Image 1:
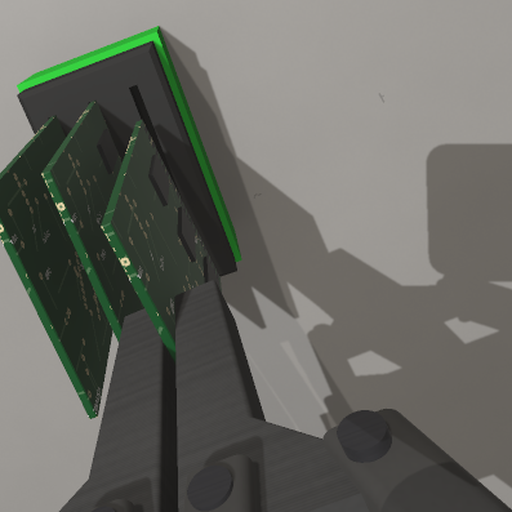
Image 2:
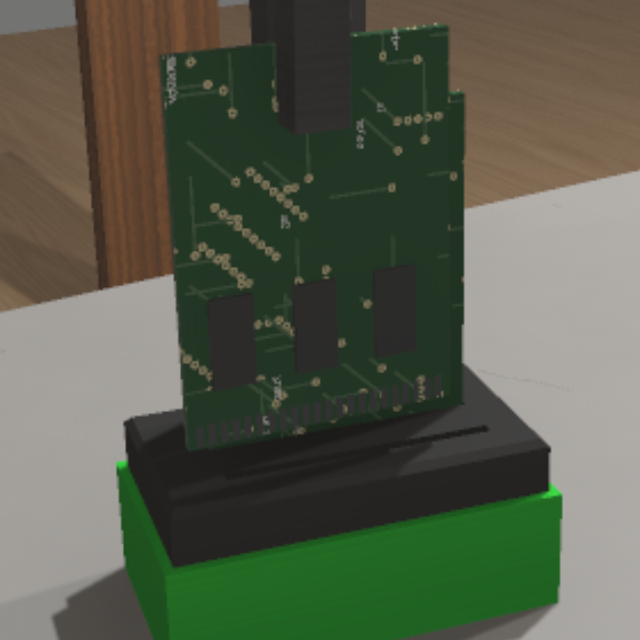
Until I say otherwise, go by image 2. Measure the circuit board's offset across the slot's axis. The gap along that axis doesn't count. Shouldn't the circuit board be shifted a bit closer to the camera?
No
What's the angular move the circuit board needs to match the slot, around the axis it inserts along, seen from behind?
5 degrees clockwise
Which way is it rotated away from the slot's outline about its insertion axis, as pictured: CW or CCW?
CCW
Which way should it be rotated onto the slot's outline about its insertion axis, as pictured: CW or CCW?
CW
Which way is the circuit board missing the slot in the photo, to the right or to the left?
It's missing it to the left.
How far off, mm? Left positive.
6.1 mm
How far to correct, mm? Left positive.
-6.1 mm
